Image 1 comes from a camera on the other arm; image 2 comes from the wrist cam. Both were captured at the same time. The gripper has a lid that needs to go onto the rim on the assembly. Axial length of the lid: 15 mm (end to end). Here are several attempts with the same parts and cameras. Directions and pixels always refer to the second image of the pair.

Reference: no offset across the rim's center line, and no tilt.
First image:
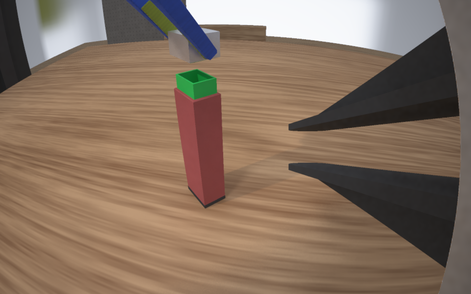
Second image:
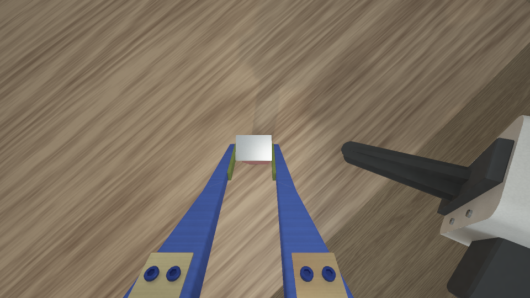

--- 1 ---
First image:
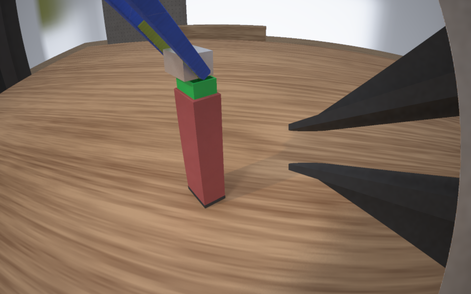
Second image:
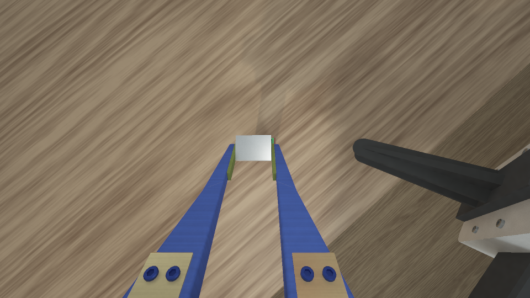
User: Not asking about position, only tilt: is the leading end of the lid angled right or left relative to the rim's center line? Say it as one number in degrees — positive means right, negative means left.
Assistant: 1

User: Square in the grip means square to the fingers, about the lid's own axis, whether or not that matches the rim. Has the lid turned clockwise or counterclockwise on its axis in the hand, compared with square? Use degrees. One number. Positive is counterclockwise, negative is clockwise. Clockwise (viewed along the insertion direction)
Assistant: 0

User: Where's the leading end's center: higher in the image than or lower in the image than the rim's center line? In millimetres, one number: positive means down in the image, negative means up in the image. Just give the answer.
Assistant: 3

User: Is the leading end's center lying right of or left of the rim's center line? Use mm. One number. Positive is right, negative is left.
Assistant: -4

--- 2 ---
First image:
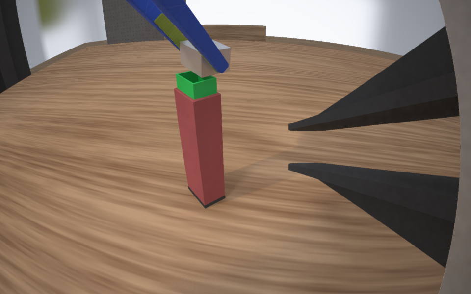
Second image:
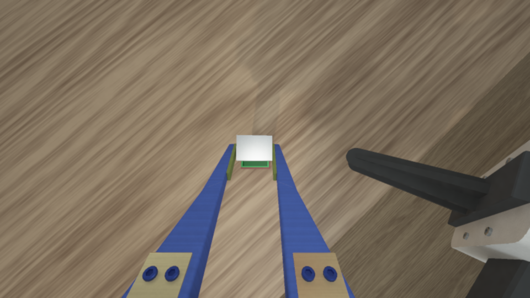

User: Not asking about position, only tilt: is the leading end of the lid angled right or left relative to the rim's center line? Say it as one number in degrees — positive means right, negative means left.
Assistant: -5

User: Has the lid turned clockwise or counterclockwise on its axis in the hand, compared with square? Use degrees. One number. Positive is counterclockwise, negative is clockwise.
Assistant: 0

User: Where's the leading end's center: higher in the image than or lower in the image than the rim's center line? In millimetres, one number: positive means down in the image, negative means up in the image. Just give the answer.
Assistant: -7

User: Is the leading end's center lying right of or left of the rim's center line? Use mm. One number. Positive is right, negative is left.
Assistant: -1

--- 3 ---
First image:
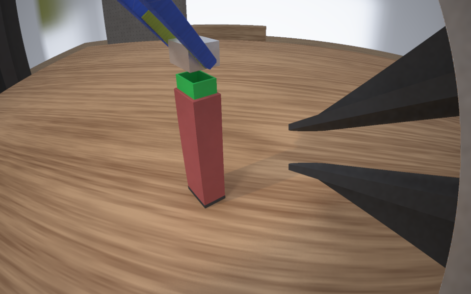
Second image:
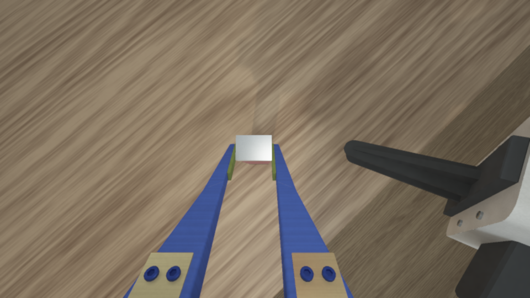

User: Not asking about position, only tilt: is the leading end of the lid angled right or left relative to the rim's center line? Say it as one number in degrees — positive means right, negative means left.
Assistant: 0

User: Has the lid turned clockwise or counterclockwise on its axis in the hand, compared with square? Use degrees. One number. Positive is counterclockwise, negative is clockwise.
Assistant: 0

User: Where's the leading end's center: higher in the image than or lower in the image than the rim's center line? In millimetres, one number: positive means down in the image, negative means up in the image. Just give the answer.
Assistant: 0

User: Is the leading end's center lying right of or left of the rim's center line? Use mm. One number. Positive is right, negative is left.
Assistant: 0

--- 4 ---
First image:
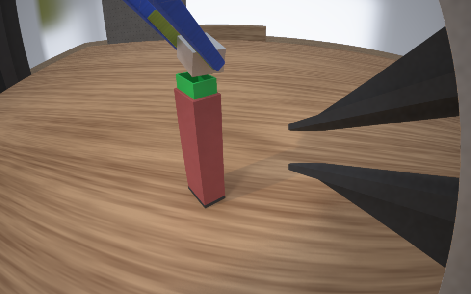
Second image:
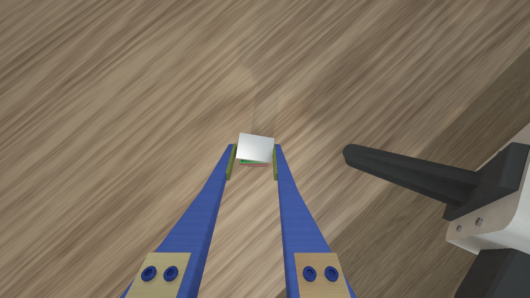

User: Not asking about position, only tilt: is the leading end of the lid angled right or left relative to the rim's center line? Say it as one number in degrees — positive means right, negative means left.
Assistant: -12

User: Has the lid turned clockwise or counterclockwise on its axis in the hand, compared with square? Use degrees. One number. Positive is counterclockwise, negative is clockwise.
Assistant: -7

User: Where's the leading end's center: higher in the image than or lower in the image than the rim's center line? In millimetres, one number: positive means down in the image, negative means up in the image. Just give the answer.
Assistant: -3

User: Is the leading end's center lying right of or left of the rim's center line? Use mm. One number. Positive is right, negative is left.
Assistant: 0

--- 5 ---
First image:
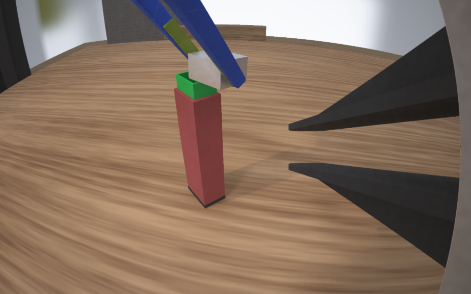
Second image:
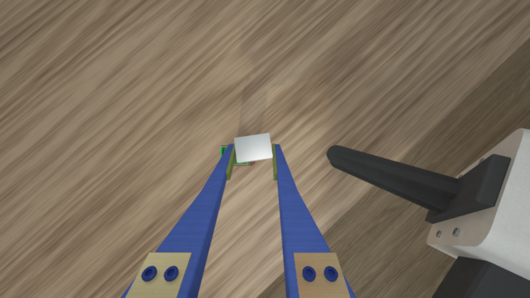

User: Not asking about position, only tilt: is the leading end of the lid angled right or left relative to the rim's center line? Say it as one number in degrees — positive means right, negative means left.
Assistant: 1

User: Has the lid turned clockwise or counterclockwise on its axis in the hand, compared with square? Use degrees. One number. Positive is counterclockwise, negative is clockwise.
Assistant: 8

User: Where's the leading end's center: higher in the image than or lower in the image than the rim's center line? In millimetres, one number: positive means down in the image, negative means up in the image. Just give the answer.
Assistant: -5

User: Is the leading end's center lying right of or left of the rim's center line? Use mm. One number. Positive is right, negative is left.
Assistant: 17
